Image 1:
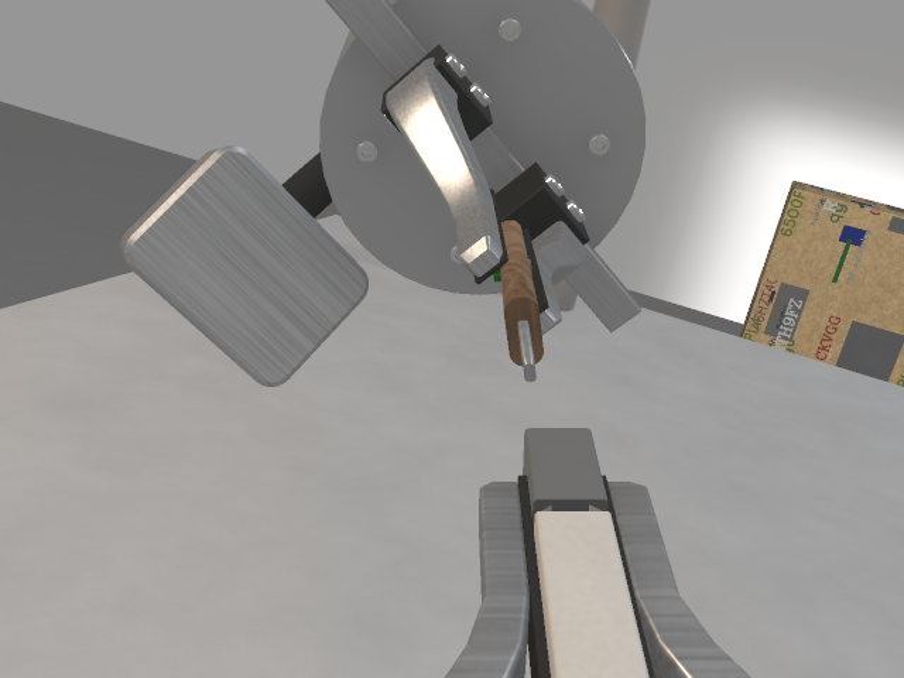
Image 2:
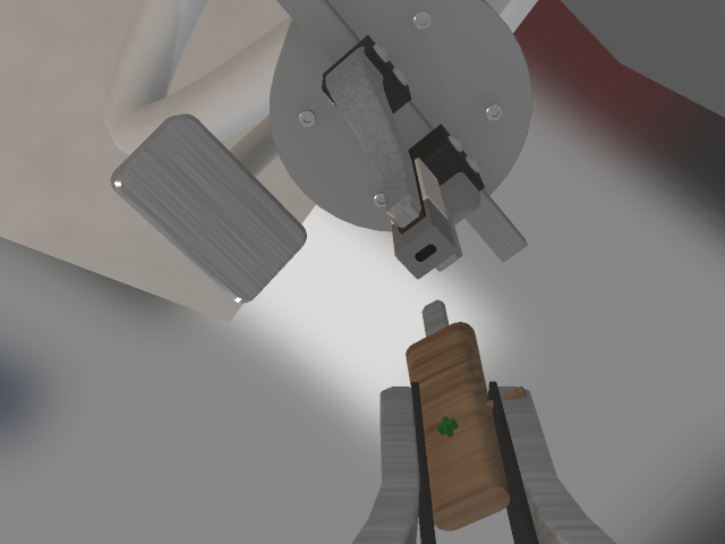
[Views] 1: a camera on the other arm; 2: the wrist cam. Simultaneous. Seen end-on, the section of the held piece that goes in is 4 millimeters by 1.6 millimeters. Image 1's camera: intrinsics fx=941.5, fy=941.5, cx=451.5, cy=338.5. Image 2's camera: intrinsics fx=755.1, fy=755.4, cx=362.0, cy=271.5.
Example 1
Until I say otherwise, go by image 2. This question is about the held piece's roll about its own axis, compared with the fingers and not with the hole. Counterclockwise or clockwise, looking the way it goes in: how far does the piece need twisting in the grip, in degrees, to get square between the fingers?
clockwise, 31.5 degrees

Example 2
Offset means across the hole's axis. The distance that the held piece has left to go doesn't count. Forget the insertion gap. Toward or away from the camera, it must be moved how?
Away from the camera

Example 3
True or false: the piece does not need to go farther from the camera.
False

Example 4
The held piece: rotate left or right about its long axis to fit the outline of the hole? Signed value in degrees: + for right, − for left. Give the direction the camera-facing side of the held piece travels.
-8.3

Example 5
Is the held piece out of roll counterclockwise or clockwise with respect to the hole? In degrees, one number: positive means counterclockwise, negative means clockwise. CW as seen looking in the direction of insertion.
-8.3

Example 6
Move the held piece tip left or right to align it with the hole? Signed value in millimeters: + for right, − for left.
0.5
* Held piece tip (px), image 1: (529, 373)
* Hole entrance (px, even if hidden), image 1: (555, 464)
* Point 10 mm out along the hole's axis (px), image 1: (548, 416)
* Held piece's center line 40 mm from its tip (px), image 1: (512, 256)
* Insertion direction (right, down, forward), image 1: [0.00, 0.47, -0.88]
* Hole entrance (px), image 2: (425, 253)
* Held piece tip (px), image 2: (432, 305)
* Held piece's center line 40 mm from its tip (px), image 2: (465, 478)
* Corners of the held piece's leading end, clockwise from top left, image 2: (423, 306), (438, 298), (441, 303), (427, 311)
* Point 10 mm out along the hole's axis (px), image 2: (430, 278)
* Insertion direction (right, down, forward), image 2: [-0.02, -0.49, 0.87]
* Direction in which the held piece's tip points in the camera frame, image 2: [-0.02, -0.49, 0.87]
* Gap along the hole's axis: 21.1 mm
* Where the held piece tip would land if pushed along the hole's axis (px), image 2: (422, 247)
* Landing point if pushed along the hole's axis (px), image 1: (543, 465)
